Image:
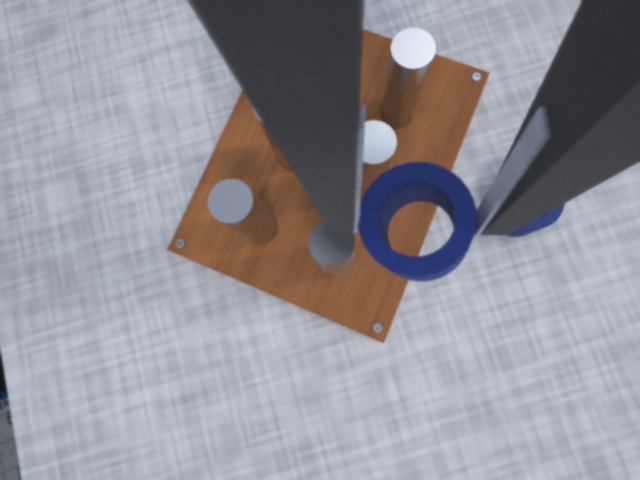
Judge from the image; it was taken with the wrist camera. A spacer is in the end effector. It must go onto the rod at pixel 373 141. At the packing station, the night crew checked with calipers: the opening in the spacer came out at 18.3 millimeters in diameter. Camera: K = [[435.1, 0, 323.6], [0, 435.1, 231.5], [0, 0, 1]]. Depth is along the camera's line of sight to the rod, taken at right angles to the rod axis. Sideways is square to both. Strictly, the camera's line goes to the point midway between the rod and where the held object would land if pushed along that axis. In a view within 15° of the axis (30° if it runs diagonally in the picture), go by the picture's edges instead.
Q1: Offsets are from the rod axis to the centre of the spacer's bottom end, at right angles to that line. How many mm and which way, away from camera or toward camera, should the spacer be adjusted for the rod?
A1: 31.0 mm away from the camera.
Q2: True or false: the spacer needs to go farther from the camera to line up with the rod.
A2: True
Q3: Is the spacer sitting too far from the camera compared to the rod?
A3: No
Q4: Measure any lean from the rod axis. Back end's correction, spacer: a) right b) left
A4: a
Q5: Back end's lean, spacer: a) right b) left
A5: b
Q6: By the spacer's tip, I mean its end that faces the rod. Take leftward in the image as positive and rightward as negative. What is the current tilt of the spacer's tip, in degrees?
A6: -11°
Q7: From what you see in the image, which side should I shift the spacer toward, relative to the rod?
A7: The left
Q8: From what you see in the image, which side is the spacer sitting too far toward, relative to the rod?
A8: The right
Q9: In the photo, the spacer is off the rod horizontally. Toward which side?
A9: The right side
